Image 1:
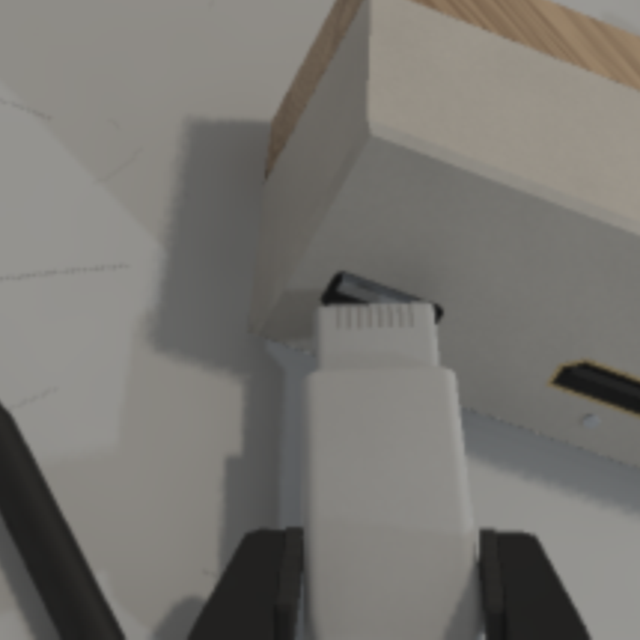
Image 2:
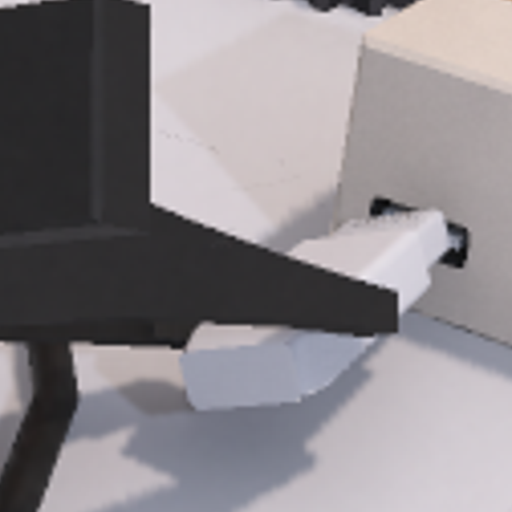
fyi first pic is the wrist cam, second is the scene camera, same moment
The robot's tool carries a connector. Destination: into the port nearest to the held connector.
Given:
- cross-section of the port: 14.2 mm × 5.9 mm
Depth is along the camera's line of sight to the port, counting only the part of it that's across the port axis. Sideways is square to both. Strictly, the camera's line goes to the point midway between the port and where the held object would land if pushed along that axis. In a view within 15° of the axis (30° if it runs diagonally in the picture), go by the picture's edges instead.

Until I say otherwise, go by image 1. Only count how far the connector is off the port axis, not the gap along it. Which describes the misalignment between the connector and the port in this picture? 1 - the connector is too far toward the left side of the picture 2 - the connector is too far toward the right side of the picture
1
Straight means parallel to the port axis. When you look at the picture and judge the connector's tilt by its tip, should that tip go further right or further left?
The tip should go further right.
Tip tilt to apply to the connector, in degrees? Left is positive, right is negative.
-3.6°
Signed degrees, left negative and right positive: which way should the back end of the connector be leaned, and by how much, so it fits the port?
-3.6°
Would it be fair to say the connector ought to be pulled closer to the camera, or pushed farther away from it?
pushed
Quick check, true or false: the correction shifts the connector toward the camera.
False
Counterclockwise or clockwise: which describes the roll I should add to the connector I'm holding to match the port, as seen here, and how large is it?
Clockwise, 24.4°.
